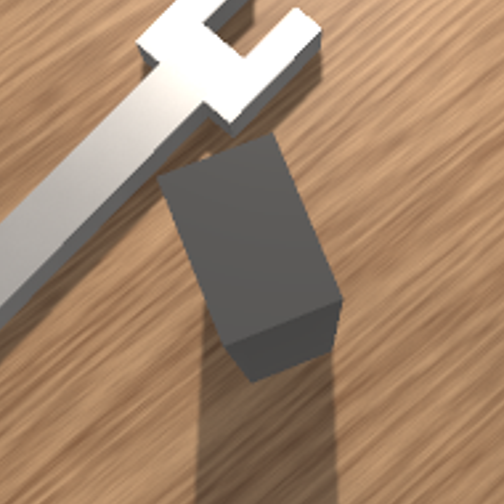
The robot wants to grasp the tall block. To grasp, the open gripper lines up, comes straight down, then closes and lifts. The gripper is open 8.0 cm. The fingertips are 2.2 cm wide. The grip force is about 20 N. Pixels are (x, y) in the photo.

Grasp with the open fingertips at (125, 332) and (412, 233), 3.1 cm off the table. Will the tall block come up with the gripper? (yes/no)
yes
